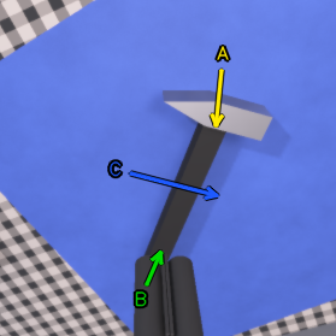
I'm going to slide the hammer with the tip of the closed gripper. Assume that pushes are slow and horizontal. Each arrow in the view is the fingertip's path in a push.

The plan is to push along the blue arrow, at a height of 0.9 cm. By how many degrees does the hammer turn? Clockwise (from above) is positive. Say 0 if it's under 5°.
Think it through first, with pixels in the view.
The push goes from (131, 173) to (216, 195).
In the view, it goes mostly right.
The center of mass is at (217, 124).
The push's line passes below the center of mass.
Pushing right, below the center of mass, turns it counterclockwise.
Answer: -33
